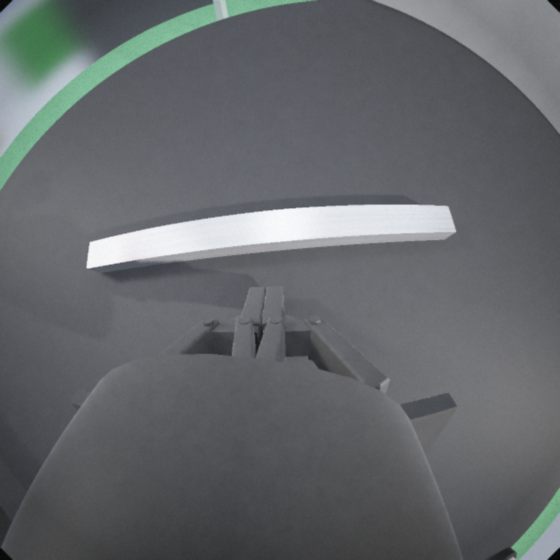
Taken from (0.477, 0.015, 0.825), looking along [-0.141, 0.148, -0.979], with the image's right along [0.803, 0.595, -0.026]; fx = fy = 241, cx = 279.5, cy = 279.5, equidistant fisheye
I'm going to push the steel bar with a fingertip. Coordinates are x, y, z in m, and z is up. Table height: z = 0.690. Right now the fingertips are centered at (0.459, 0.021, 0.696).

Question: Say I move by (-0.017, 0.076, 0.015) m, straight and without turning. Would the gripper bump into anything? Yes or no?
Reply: Yes
